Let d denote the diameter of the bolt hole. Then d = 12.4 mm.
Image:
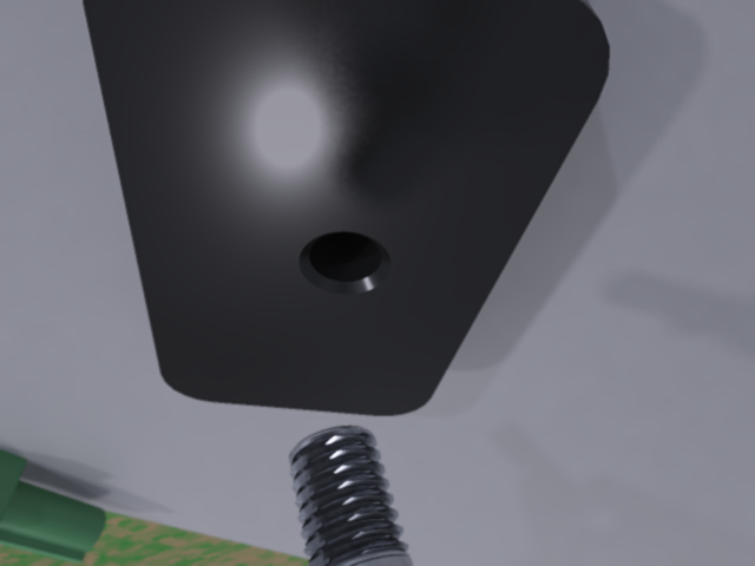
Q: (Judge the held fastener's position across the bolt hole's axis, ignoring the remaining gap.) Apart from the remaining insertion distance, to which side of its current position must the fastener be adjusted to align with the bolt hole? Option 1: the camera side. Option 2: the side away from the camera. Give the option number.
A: 1
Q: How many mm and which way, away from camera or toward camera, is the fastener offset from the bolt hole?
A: 1.5 mm away from the camera.
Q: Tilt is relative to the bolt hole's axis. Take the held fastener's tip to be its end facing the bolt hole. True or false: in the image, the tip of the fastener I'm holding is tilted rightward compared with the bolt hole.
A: False
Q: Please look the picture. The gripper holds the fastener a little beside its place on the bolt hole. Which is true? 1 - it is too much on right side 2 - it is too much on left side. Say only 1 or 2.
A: 2
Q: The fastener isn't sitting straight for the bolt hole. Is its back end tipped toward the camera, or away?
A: Toward
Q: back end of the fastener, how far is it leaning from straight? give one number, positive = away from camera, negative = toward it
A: -2°
